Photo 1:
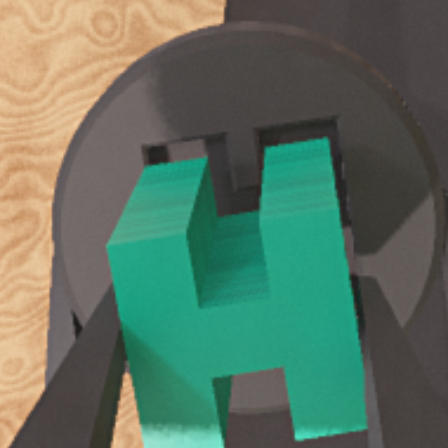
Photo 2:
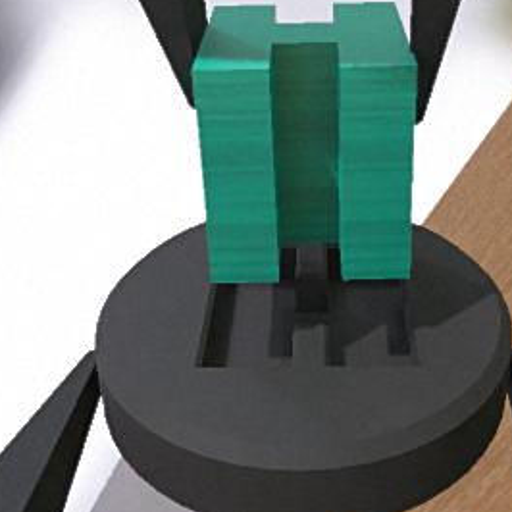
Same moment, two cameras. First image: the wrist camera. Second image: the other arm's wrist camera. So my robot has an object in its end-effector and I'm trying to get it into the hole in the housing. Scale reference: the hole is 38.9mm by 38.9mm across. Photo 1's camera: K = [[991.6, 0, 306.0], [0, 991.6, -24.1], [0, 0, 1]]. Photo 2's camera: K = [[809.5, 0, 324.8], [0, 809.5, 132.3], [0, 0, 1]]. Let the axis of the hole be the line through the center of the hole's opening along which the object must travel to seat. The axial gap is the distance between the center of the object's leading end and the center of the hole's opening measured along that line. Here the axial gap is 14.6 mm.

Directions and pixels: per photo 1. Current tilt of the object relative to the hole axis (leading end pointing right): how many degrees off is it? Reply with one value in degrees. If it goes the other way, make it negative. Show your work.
Leading end at [251, 240]
30 mm back along its center line: [244, 310]
If it were straight, that would be at [247, 306]
The difference has a component of 2.6 px left
At about 6.29 px/mm, that's 2.6 / 6.29 = 0.4 mm
Its tail end leans asin(0.4 / 30) = 1° that way, so its leading end points right
So: 1
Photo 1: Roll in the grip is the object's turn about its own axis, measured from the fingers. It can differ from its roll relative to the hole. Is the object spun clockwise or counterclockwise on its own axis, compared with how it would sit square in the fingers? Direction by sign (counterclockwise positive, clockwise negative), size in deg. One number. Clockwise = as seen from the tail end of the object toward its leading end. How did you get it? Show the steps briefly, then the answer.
Across its leading end, its midline runs from [161, 254] to [341, 226]
Square in the fingers, that would run from [159, 239] to [343, 240]
So it's rolled about 10° counterclockwise
So: 10
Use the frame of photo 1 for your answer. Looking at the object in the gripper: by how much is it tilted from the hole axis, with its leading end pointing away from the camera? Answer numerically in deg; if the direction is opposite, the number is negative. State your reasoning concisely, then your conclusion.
If it were straight, the object would be seen about 20° from end-on
It's seen about 21° from end-on
Its tail end leans 21 - 20 = 1° farther from the camera, so its leading end points closer to the camera
So: -1
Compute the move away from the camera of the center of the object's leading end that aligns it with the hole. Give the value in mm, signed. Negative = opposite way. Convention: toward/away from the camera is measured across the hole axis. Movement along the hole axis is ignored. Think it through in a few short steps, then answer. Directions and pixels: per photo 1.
Photo 1: leading end at [251, 240], hole at [255, 226]
Photo 2: leading end at [310, 227], hole at [311, 297]
Let g be the gap along the axis, d the offset away from photo 1's camera, and s the offset to the right in photo 1
s ≈ -0.6 mm
In photo 1 it looks 2.5 mm out along the axis: 0.33 g + 0.94 d = 2.5
In photo 2 it looks 13.3 mm out along the axis: 0.81 g - 0.57 d - 0.13 s = 13.3
Solving: g = 14.6 mm, d = -2.5 mm
So: 2.5
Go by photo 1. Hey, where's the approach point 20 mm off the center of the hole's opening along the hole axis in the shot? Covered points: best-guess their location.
[253, 263]
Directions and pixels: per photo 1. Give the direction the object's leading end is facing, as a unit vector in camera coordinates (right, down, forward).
[-0.02, -0.10, 0.99]
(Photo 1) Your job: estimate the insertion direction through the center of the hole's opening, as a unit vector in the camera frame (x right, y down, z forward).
[-0.03, -0.09, 1.00]
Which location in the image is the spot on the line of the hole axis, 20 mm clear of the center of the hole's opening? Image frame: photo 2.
[310, 209]
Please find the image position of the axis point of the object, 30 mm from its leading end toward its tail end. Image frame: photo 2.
[306, 83]
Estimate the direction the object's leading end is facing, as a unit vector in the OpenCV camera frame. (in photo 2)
[0.02, 0.90, 0.43]
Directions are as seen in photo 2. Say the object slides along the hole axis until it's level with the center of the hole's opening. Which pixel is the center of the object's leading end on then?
[310, 290]
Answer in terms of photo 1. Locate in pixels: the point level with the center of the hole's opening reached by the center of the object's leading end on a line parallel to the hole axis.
[253, 215]
